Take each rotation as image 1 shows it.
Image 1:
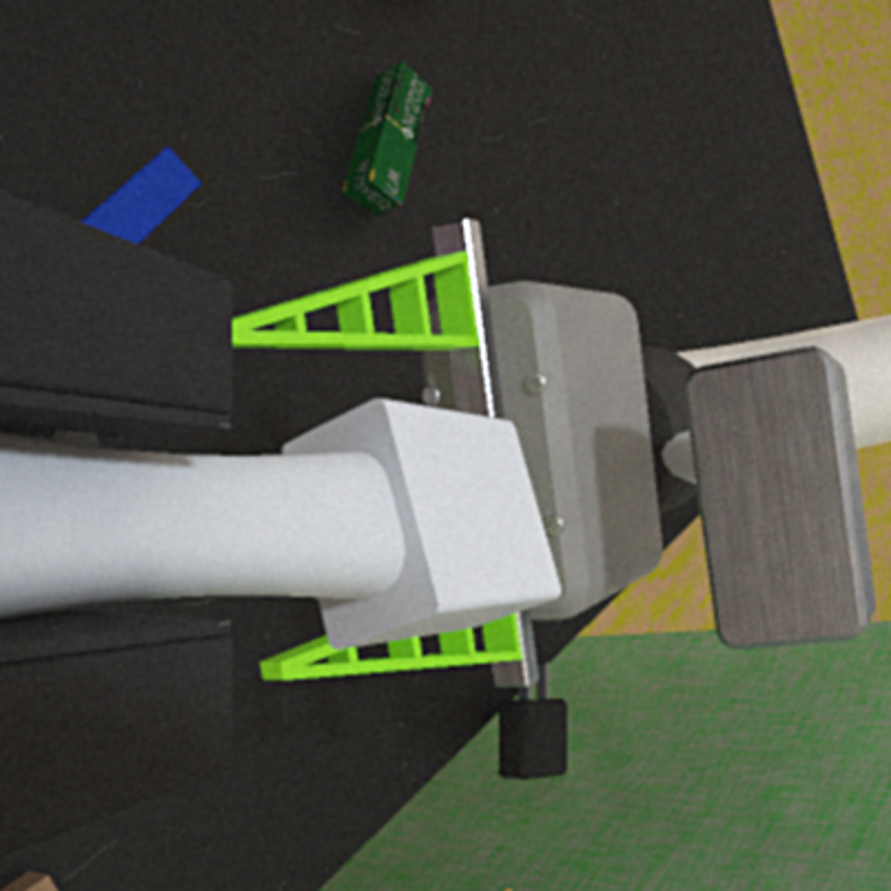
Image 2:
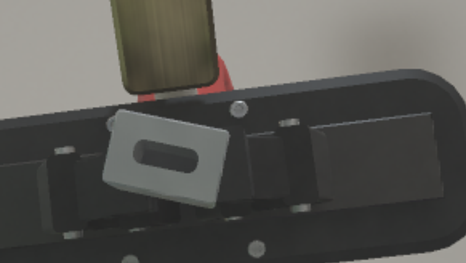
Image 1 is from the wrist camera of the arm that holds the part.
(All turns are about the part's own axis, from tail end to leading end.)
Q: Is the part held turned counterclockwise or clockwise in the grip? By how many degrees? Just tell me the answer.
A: counterclockwise, 18.6°
